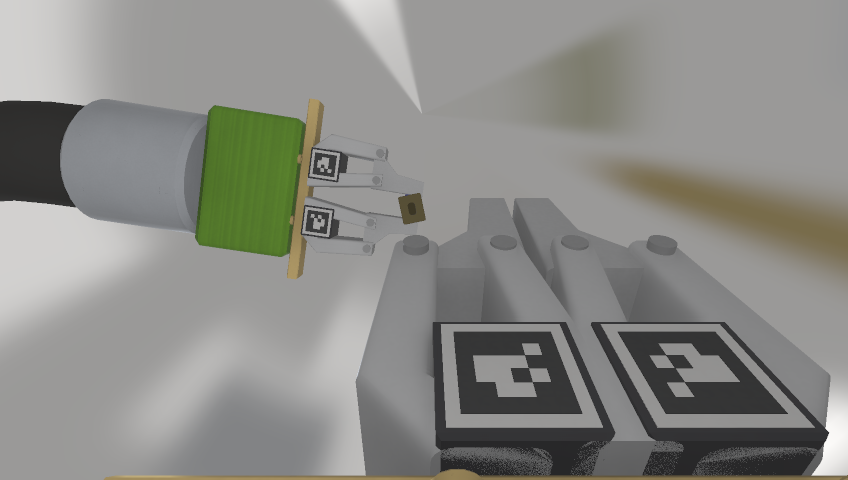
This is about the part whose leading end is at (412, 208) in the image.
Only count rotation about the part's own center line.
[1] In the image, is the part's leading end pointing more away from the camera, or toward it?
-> toward
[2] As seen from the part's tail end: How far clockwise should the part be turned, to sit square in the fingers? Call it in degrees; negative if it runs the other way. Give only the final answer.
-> -20
